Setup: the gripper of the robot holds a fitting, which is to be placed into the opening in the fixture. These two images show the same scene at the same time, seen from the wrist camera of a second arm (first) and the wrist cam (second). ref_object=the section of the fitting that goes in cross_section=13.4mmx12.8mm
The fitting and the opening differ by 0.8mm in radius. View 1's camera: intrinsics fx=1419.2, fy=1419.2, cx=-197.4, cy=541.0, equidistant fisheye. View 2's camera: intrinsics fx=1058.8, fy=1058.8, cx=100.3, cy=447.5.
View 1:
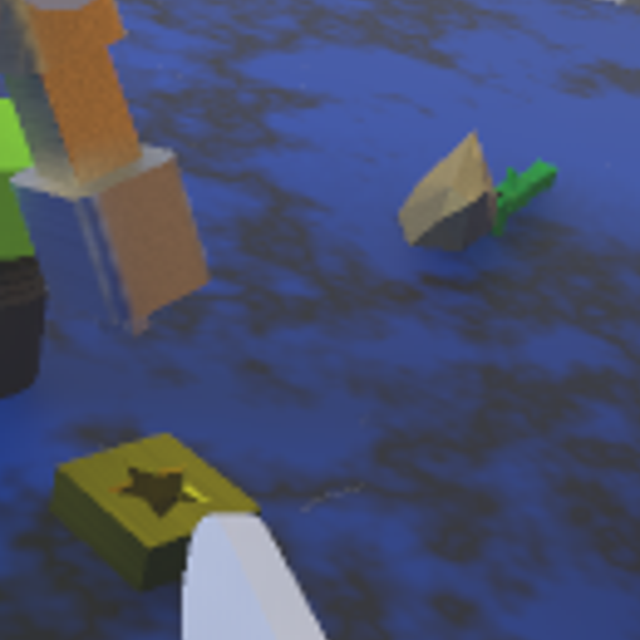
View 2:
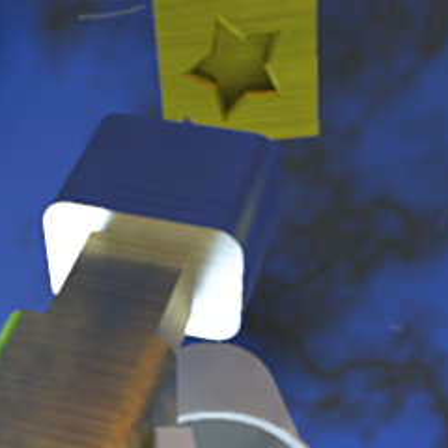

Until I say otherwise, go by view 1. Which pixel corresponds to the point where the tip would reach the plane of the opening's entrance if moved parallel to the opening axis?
[115, 472]

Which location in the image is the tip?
[139, 321]

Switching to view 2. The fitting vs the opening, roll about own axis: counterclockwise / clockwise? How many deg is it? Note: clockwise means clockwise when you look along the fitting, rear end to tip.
7° clockwise

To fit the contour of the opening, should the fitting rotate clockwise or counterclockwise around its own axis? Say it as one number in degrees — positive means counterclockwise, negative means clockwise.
7

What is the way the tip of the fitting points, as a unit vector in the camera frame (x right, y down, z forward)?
[0.33, -0.75, 0.58]

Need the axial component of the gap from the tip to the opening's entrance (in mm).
31.7

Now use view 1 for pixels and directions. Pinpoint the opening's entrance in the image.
[158, 486]

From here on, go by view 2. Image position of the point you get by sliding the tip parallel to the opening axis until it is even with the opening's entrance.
[198, 98]

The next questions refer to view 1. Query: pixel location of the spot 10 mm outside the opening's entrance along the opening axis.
[167, 440]

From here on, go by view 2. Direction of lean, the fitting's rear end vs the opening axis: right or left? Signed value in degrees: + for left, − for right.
16

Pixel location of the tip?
[199, 153]

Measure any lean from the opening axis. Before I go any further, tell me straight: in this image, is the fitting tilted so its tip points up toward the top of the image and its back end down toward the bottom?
Yes

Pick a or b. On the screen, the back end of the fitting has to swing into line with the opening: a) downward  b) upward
b

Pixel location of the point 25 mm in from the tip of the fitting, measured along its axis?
[151, 255]

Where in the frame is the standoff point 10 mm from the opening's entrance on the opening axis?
[239, 83]

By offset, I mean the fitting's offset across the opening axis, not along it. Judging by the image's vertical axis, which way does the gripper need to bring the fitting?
Up

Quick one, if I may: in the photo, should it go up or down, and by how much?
Up, 5.4 mm

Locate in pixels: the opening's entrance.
[237, 68]

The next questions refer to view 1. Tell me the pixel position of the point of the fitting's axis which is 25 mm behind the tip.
[97, 189]
